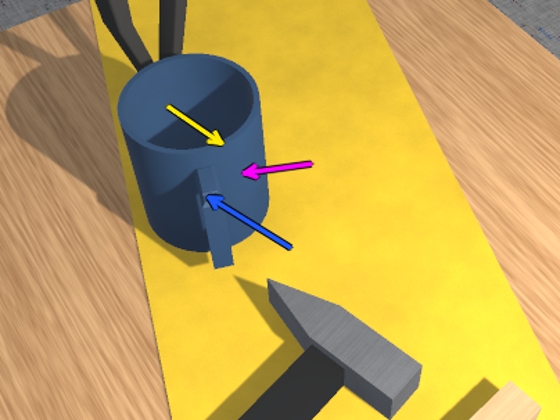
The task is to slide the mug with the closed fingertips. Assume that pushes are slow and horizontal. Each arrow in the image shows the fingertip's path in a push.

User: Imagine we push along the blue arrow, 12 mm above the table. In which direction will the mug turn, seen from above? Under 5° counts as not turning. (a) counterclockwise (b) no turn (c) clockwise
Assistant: b

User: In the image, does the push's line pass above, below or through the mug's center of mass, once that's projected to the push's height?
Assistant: Through it

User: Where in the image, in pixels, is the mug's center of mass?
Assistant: [202, 169]

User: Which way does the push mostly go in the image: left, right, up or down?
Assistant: left

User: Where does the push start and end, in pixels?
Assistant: From [289, 247] to [209, 197]
